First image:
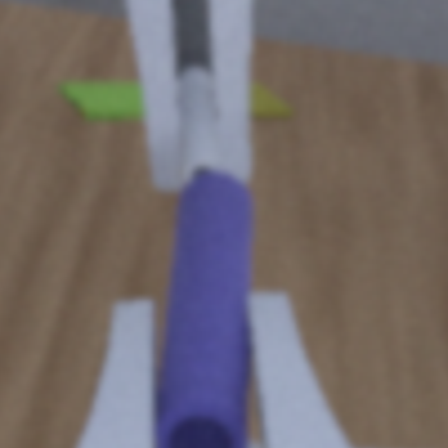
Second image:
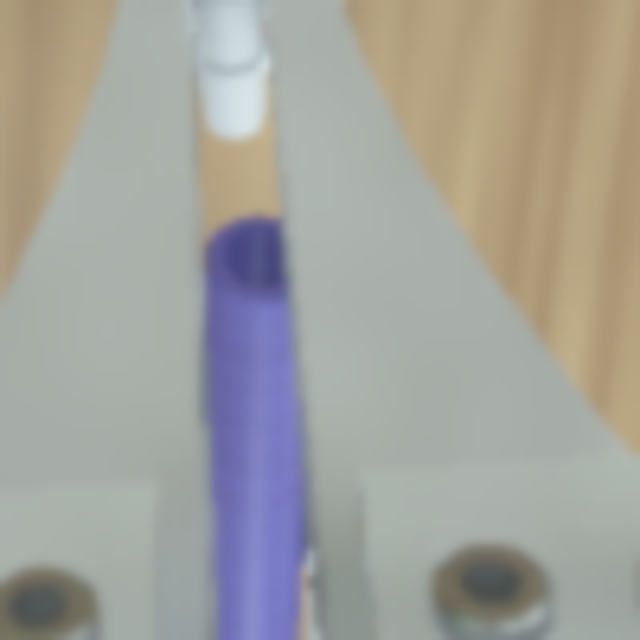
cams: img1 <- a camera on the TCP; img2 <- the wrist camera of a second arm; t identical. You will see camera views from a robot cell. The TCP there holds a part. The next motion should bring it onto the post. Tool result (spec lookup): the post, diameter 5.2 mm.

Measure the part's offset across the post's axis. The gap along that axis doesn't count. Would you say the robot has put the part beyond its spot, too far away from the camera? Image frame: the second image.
No
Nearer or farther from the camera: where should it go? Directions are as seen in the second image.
farther
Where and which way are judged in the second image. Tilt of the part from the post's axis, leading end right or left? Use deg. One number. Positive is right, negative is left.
4
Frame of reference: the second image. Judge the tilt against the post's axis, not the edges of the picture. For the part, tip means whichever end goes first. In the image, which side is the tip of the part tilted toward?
Right
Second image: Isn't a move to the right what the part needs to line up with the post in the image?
No
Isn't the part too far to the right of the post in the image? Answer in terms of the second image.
Yes
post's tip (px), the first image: (201, 175)
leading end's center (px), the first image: (215, 203)
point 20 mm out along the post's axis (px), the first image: (207, 253)
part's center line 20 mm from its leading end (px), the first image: (210, 286)
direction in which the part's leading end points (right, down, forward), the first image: [0.09, -0.34, 0.94]
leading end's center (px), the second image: (261, 256)
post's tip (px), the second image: (234, 116)
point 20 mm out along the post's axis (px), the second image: (246, 304)
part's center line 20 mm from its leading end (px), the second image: (254, 438)
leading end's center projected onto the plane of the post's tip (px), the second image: (254, 138)
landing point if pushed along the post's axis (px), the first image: (211, 158)
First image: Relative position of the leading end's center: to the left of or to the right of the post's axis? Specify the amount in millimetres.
right, 1 mm
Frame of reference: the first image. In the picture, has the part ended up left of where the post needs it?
No
